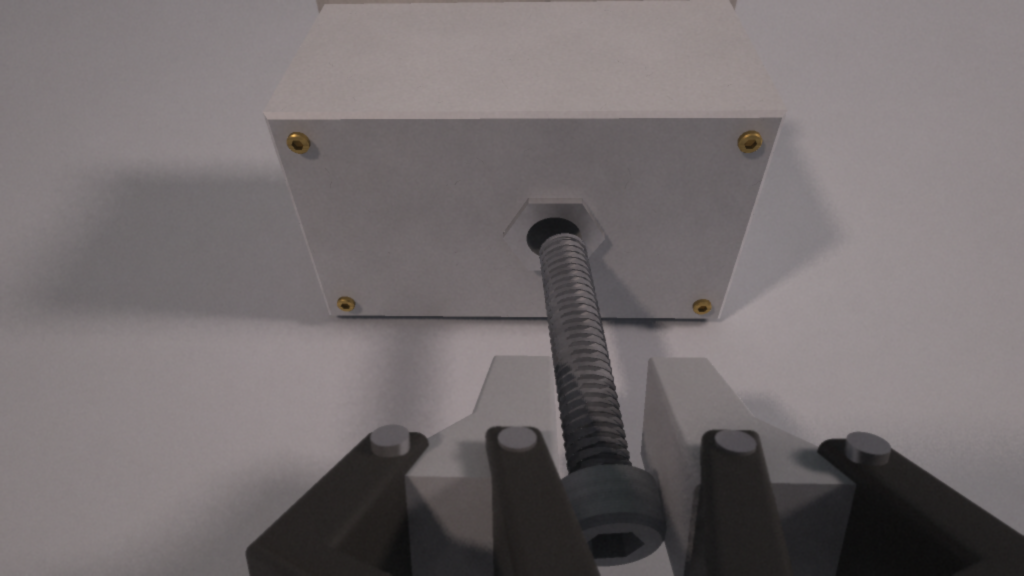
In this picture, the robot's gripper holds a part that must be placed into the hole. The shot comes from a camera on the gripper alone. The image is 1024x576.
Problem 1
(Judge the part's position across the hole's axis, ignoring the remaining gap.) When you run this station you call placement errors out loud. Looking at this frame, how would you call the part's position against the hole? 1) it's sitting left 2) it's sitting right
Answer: 2
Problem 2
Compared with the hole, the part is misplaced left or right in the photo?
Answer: Right
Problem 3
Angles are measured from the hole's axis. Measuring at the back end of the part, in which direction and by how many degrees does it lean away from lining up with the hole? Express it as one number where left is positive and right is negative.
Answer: -4.7°
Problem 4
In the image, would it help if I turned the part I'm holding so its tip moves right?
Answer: Yes
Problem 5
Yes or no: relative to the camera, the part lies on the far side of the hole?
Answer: Yes
